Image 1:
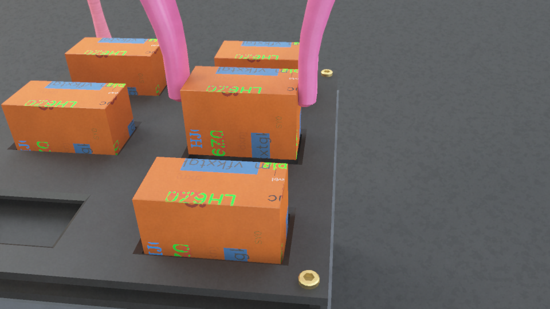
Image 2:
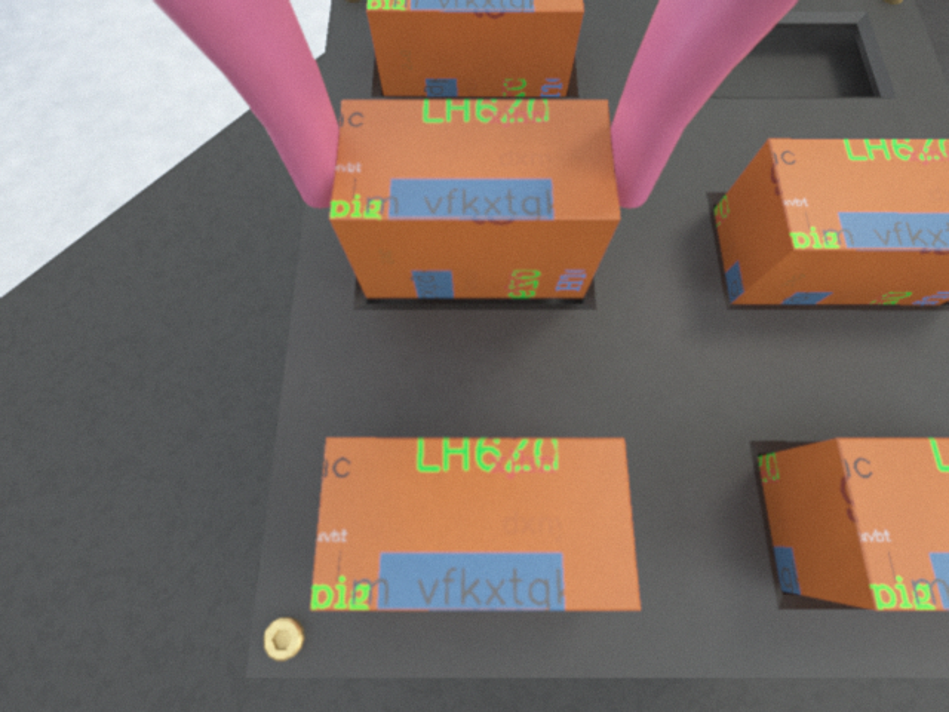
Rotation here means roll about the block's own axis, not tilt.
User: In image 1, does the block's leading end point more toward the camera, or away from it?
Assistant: away
